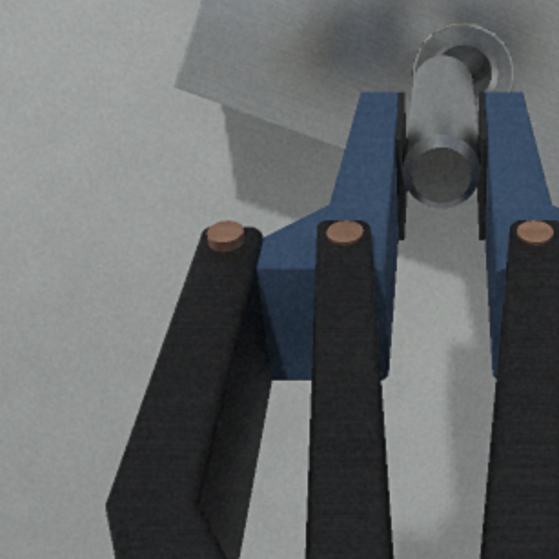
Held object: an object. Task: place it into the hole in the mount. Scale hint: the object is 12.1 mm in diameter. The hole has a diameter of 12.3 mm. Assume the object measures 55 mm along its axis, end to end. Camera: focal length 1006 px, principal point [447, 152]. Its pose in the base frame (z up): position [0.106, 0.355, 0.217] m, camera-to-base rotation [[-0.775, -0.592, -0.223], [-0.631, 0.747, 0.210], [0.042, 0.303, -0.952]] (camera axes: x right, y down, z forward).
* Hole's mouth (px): [463, 74]
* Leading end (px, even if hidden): [443, 82]
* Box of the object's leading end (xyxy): [421, 61, 465, 104]
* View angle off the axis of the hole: 14°
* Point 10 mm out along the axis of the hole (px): [466, 86]
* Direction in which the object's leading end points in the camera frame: [0.00, -0.32, 0.95]

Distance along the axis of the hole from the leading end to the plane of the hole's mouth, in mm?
Unclear when looking along the axis: probably 3 to 25 mm. A look from the side would settle it.
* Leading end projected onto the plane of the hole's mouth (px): [441, 74]

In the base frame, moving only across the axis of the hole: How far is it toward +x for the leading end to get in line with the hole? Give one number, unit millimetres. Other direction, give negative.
-3.6

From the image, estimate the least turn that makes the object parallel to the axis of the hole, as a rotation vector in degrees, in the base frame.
[2, -1, 0]

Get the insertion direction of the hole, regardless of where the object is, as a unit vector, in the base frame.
[0.00, 0.00, -1.00]

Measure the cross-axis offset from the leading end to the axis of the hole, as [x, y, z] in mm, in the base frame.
[-3.6, -2.8, 0.0]

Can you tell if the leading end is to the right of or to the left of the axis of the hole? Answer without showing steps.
Left

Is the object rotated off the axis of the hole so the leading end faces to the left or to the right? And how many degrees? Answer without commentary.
2° right

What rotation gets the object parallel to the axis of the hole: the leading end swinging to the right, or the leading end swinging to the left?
Left

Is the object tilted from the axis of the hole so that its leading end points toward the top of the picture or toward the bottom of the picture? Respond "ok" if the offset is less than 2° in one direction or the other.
ok
